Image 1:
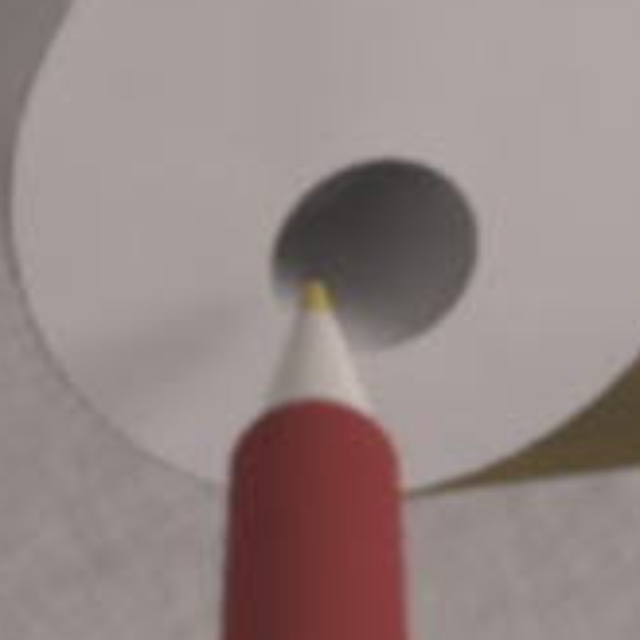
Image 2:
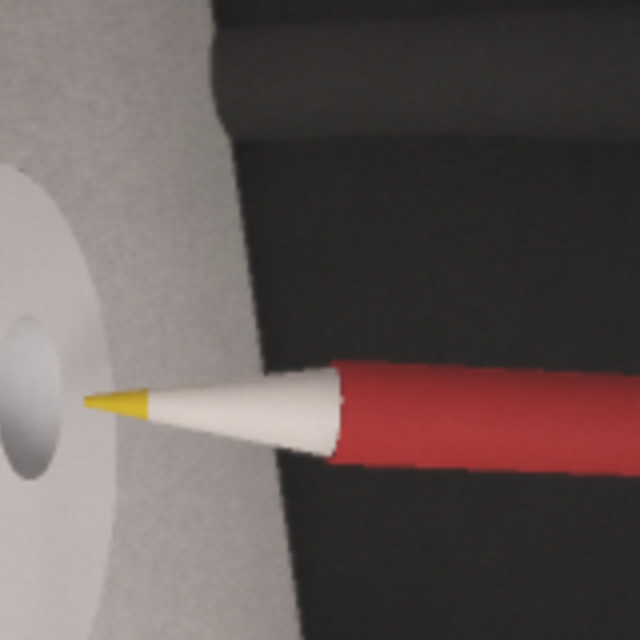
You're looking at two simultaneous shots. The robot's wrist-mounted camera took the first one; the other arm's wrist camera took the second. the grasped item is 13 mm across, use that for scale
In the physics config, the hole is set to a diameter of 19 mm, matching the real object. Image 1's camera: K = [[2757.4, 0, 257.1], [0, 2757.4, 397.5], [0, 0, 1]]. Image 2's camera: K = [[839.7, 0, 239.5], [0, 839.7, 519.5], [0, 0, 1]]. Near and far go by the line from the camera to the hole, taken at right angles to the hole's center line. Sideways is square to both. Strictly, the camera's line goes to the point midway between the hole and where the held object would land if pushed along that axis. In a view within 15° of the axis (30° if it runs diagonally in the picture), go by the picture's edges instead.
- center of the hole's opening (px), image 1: (375, 257)
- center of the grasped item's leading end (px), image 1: (314, 288)
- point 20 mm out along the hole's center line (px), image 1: (445, 366)
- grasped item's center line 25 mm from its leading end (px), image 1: (314, 434)
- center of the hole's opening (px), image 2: (31, 398)
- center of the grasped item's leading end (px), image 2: (85, 401)
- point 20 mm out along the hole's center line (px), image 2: (200, 401)
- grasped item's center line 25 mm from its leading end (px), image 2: (285, 410)
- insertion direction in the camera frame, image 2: [-0.99, -0.04, 0.17]
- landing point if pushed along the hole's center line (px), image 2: (53, 400)
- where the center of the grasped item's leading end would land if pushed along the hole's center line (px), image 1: (301, 267)

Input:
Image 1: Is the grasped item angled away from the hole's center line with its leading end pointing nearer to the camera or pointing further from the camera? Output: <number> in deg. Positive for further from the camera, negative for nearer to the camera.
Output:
8.2

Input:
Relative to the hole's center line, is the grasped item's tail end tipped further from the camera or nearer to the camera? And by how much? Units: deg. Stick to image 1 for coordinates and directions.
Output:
nearer, 8.2°

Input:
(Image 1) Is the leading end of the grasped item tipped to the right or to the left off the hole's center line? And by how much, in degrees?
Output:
right, 13.1°

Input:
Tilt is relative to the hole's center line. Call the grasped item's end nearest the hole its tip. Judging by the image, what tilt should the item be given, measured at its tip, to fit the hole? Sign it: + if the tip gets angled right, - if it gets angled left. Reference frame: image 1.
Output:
-13.1°

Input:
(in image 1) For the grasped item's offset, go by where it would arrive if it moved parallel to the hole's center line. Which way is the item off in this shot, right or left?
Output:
It's off to the left.

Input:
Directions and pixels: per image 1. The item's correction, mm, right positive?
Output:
5.9 mm

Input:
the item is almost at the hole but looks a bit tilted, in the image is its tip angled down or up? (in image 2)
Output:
its tip is angled up.

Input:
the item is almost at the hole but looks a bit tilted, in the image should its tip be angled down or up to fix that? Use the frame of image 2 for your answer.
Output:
its tip should be angled down.
